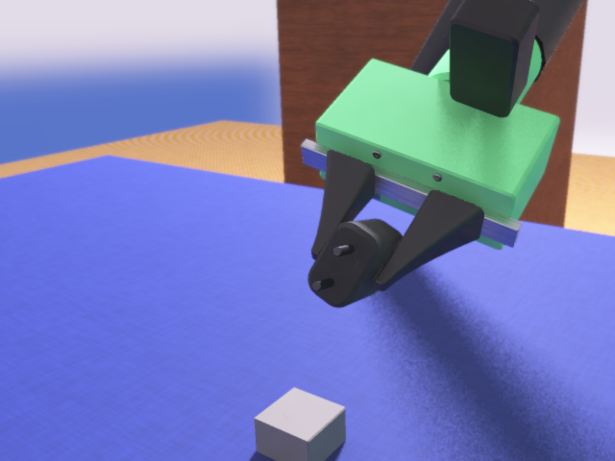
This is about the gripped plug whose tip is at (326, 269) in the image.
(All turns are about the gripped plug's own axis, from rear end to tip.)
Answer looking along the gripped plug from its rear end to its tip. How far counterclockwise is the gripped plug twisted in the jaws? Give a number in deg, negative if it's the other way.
11
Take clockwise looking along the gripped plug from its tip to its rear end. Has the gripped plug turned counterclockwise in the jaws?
no
